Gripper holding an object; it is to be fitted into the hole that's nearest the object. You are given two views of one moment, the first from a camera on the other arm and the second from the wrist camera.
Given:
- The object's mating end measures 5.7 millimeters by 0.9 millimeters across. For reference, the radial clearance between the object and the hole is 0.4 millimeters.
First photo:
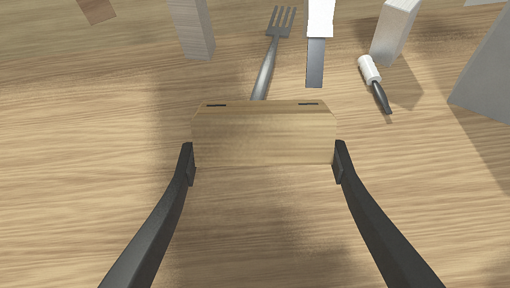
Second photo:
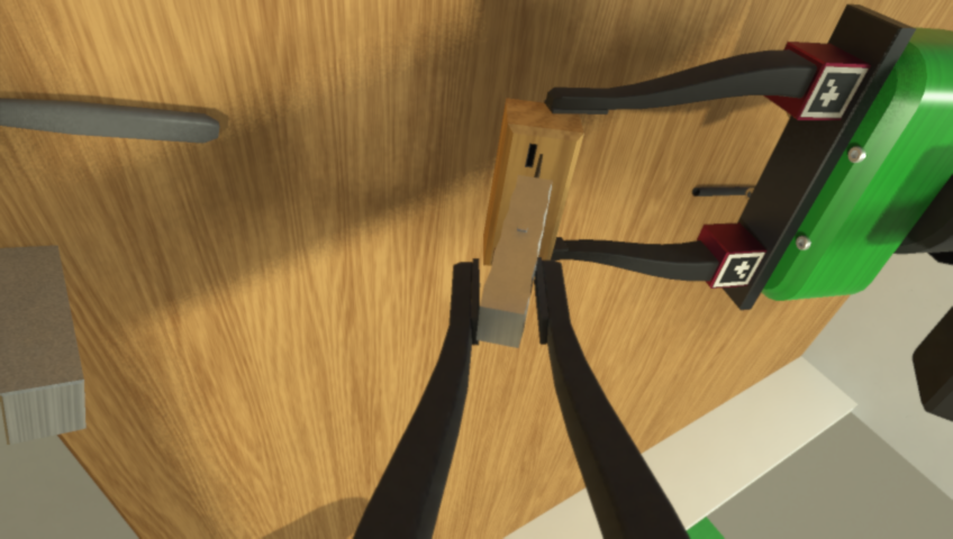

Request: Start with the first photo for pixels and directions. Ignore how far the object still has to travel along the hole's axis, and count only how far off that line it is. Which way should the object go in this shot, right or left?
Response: It should go left.
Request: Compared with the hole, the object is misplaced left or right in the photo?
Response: Right
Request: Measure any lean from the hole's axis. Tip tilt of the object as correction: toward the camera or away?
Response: As correction, the tip should be tilted 11° away from the camera.
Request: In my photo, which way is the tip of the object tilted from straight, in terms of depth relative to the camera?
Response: Toward the camera
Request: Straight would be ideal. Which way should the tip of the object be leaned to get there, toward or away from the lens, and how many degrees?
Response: Away from the lens, 11°
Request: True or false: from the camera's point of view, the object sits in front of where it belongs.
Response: True
